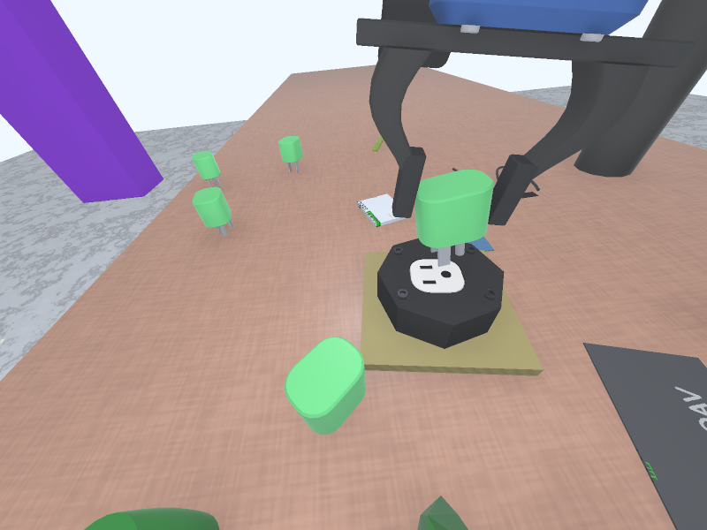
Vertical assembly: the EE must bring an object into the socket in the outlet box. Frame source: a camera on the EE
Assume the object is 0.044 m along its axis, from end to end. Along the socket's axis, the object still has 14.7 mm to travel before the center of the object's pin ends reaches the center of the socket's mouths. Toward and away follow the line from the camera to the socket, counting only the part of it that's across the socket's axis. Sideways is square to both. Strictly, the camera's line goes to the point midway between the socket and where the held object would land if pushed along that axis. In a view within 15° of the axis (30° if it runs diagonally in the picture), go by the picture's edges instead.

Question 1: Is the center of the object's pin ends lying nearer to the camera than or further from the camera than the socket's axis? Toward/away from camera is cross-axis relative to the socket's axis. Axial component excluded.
Further
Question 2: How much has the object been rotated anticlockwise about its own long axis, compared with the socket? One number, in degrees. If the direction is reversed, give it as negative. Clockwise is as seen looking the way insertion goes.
+8
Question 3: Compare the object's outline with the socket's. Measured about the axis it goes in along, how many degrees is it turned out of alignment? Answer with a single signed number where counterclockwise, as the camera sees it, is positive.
+8 degrees
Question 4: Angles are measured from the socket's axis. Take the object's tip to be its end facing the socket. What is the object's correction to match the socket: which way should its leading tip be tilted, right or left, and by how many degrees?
Left, 9 degrees
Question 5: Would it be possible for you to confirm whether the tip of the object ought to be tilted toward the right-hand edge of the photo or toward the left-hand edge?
It ought to be tilted toward the left-hand edge.
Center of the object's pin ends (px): (449, 255)
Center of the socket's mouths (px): (436, 274)
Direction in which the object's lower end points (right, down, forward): [0.23, 0.72, 0.65]
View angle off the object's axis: 48 deg
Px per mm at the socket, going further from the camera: 1.1
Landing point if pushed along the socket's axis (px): (444, 273)
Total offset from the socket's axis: 4.9 mm
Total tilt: 9 deg
